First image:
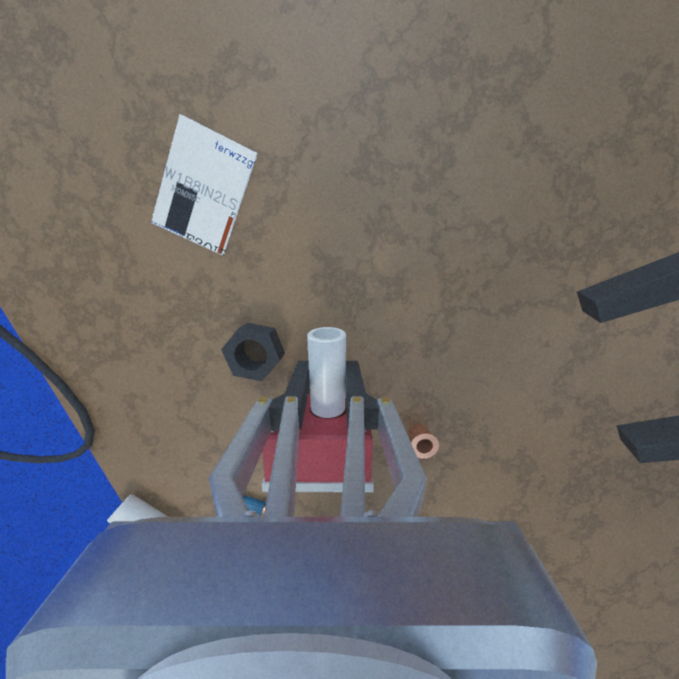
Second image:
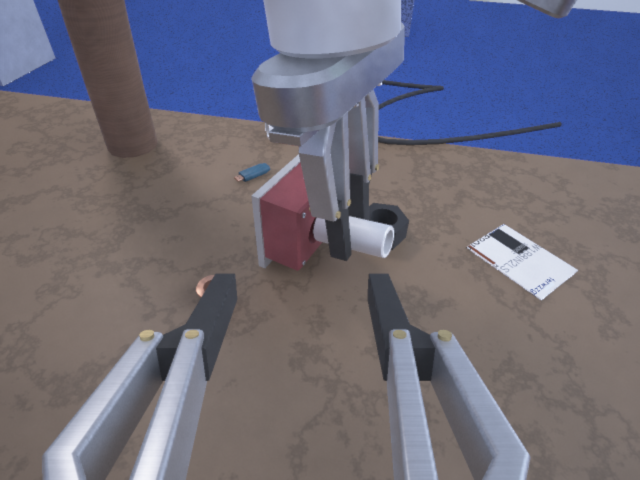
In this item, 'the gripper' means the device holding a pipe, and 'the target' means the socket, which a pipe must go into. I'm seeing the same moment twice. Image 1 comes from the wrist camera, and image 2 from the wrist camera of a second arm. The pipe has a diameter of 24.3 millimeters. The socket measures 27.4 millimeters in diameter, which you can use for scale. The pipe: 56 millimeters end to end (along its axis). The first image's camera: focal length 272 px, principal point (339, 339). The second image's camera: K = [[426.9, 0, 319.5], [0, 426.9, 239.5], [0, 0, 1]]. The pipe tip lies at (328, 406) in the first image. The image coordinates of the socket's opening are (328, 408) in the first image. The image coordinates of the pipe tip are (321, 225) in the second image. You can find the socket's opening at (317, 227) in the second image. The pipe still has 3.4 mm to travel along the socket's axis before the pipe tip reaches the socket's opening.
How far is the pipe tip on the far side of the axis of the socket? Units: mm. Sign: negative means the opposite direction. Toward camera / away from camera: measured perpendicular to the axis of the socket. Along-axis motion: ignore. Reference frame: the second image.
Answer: -1.8
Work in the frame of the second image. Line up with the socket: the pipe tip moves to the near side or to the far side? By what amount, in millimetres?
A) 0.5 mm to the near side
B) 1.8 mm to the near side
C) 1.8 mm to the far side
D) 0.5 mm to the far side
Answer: C
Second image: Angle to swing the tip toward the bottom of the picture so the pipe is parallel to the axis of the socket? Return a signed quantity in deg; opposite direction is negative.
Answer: -6
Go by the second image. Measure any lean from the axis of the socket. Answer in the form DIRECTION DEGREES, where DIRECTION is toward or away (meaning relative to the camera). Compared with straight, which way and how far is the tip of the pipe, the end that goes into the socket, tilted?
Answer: away 6
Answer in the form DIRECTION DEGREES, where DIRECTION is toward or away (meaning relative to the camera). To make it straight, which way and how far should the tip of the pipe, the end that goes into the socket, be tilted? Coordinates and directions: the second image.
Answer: toward 6
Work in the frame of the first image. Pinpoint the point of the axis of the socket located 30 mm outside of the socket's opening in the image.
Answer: (328, 369)
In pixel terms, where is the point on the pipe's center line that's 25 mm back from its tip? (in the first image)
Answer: (327, 375)
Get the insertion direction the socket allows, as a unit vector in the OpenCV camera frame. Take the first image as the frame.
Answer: [-0.01, 0.97, 0.26]
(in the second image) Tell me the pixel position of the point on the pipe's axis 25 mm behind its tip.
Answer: (350, 232)
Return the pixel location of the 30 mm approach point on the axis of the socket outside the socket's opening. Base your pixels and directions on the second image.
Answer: (351, 240)
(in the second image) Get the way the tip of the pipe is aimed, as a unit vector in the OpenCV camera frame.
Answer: [-0.87, -0.23, 0.43]
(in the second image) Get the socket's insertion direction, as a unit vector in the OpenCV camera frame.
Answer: [-0.88, -0.34, 0.34]
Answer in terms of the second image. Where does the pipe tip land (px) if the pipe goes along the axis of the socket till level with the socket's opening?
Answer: (317, 224)
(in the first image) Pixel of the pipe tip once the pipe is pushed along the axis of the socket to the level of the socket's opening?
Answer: (328, 410)
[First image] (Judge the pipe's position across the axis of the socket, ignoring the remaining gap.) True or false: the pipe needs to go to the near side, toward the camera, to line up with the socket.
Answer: False
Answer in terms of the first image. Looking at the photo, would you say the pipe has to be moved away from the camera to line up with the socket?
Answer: Yes
